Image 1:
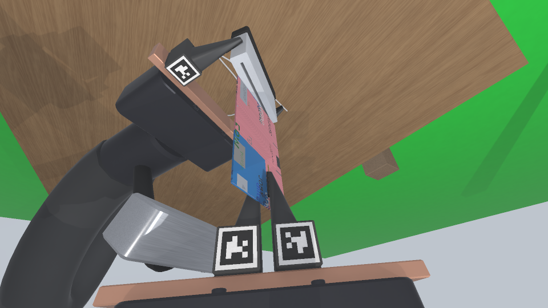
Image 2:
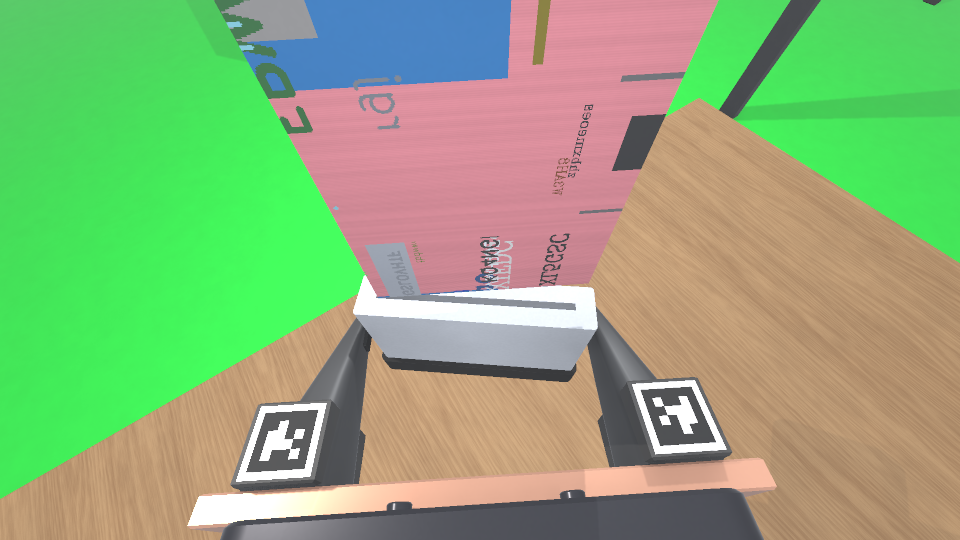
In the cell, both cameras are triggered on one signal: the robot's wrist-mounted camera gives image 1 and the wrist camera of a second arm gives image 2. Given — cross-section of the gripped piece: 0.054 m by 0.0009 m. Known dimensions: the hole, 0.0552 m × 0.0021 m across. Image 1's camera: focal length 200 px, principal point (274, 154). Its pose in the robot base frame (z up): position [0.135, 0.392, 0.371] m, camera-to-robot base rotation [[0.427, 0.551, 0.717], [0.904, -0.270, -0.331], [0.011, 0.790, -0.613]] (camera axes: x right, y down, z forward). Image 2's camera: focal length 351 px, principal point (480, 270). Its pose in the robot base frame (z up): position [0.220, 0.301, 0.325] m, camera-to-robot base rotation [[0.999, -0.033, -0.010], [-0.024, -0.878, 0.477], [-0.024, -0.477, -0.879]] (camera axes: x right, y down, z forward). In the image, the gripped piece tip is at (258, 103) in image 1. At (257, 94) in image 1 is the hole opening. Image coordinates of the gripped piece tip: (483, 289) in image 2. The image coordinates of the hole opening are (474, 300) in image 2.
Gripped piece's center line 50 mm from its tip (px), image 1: (261, 152)
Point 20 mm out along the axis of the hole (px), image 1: (257, 110)
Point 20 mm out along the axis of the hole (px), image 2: (470, 259)
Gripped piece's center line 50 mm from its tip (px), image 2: (479, 107)
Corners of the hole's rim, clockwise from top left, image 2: (378, 291), (574, 303), (574, 310), (376, 298)
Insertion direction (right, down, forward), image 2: [0.03, 0.54, 0.84]
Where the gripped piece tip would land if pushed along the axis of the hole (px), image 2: (484, 302)
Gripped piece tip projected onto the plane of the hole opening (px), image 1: (257, 97)
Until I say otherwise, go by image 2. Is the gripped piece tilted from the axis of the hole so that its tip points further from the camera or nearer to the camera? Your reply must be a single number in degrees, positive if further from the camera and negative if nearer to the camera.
-1
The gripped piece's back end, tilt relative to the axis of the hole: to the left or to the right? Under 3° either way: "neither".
neither
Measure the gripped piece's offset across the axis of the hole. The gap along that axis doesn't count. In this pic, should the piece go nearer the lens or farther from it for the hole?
Farther
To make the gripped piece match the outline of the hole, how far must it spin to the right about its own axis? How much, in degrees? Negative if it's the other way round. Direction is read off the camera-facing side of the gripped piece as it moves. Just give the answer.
-9
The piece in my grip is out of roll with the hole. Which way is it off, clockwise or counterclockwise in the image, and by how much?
Counterclockwise, by 9°.
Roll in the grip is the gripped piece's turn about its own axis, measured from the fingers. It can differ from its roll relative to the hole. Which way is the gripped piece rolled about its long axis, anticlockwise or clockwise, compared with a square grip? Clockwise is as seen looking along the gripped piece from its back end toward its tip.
Anticlockwise
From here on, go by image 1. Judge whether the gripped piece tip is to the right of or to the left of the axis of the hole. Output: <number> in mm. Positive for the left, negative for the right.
-1
